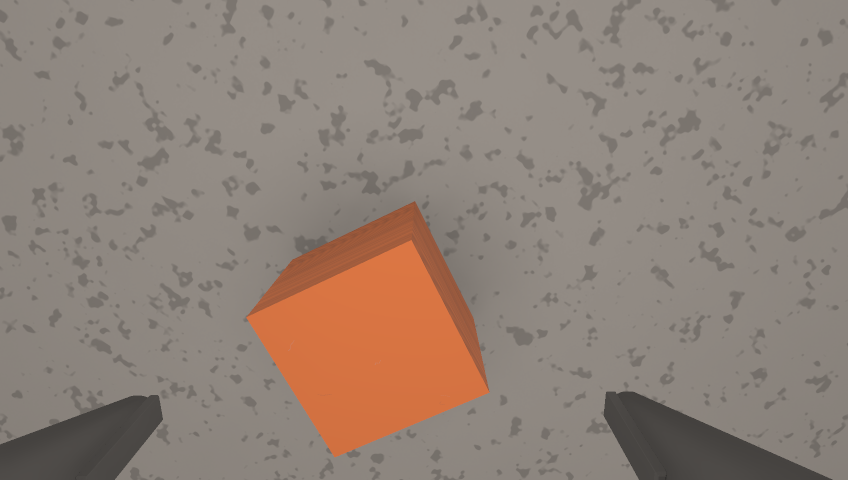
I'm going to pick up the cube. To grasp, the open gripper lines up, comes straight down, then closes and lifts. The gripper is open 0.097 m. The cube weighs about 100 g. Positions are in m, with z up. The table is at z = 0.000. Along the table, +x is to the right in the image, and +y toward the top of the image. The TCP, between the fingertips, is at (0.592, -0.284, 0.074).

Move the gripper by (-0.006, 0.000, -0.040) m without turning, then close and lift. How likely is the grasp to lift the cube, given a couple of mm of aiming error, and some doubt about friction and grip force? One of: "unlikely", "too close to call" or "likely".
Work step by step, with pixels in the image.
Open fingertips: (208, 327) and (538, 324)
Their height above the table: 0.034 m
Way in: clear.
The fingers overlap it by 0.014 m from their tips.
Width at the pads: 0.055 m
Once gripped, the pads press on it about 25° from head-on.
Weight: about 100 g
Center of mass: (378, 317), 0.002 m horizontally from the middle of where it's gripped
The pads can hold that.
Answer: likely

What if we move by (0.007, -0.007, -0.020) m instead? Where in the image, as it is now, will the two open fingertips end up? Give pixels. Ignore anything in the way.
(229, 384) and (603, 381)

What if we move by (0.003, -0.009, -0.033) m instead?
(234, 364) and (572, 361)

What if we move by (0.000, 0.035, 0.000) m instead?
(137, 256) and (620, 251)

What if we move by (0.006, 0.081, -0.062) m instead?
(246, 39) and (579, 35)

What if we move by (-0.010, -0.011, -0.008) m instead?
(143, 425) and (545, 421)
